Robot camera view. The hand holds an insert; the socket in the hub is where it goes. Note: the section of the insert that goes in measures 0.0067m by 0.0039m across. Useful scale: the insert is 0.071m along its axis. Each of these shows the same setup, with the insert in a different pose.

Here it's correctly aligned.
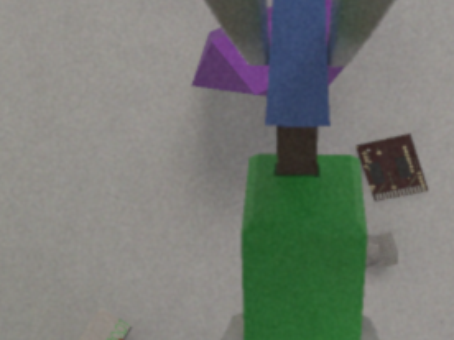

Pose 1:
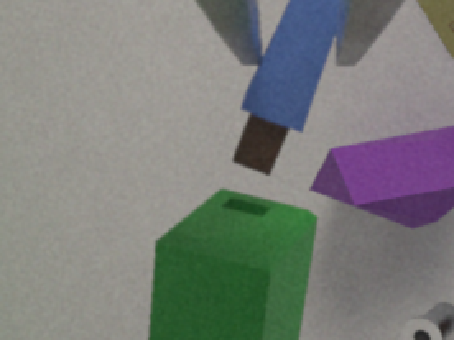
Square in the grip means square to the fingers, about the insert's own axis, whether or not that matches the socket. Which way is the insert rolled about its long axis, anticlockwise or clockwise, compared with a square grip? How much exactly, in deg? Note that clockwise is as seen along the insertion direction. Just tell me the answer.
clockwise, 3 degrees
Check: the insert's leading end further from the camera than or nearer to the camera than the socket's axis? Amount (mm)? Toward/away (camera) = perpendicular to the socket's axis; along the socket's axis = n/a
nearer, 1.3 mm
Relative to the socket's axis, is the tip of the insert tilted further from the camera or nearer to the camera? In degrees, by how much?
further, 5 degrees
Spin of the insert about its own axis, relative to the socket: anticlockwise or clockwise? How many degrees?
anticlockwise, 16 degrees
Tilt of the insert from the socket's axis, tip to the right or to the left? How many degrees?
left, 14 degrees

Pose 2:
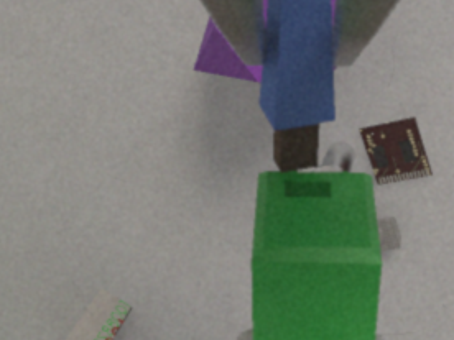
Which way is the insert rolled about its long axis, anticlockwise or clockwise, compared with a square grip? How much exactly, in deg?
anticlockwise, 19 degrees
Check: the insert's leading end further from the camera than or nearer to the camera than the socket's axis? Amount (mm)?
further, 7.4 mm
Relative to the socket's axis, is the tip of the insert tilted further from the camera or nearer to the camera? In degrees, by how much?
further, 2 degrees
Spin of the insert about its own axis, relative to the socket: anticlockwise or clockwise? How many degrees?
anticlockwise, 19 degrees
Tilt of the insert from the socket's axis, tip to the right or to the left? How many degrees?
0 degrees

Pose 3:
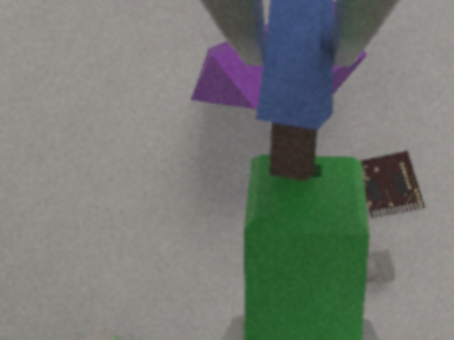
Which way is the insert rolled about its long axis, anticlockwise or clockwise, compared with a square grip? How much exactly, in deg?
clockwise, 18 degrees
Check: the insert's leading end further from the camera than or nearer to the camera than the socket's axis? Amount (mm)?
nearer, 3.2 mm
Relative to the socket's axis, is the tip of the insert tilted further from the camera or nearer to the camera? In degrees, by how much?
nearer, 5 degrees
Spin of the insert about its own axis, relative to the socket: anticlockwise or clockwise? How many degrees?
clockwise, 18 degrees
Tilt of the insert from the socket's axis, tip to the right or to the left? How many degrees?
left, 2 degrees

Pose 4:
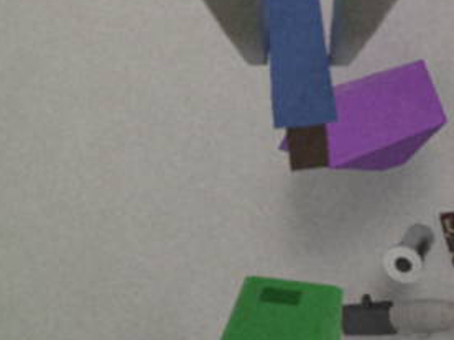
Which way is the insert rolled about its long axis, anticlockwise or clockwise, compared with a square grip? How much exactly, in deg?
anticlockwise, 5 degrees
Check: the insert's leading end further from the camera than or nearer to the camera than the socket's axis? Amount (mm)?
nearer, 1.8 mm
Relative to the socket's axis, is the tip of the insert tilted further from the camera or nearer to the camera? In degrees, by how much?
further, 6 degrees
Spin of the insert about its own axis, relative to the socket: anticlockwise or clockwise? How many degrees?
anticlockwise, 15 degrees
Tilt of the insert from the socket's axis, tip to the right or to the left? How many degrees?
right, 6 degrees

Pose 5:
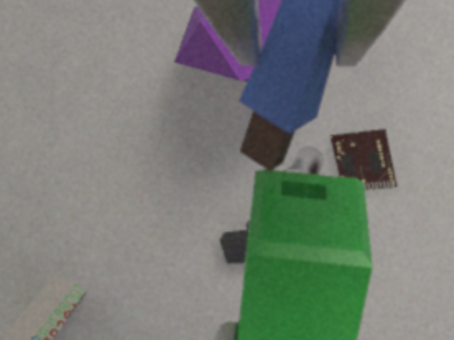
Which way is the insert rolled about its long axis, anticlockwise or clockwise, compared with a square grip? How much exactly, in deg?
clockwise, 32 degrees
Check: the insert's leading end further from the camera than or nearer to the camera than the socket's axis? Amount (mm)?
further, 3.1 mm
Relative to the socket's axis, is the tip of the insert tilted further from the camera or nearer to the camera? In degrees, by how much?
further, 3 degrees
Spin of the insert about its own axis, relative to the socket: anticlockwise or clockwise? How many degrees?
clockwise, 31 degrees
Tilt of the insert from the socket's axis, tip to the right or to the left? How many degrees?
left, 11 degrees

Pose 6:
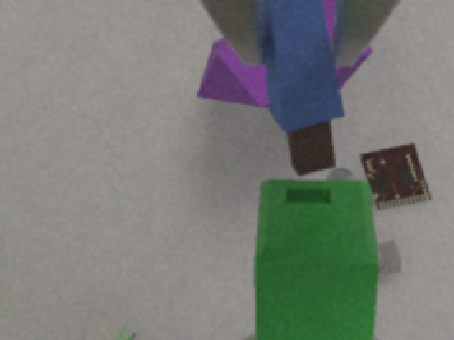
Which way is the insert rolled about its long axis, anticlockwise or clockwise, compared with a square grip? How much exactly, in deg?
anticlockwise, 17 degrees
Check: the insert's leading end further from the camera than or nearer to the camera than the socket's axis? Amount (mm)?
further, 1.0 mm
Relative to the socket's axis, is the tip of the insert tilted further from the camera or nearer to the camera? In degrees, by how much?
further, 1 degree
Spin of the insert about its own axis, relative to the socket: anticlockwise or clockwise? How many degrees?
anticlockwise, 17 degrees
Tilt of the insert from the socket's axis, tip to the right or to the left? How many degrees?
right, 8 degrees

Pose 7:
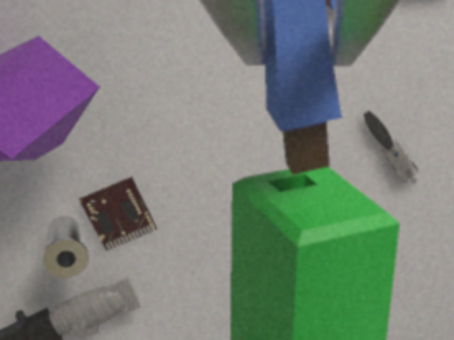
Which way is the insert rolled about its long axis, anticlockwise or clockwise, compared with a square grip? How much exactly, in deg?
anticlockwise, 17 degrees
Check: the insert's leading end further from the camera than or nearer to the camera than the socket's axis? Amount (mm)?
nearer, 3.9 mm
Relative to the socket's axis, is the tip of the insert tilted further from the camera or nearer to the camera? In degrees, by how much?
further, 7 degrees
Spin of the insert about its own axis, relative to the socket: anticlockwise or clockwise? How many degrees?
clockwise, 12 degrees
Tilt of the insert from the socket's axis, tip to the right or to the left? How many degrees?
right, 7 degrees
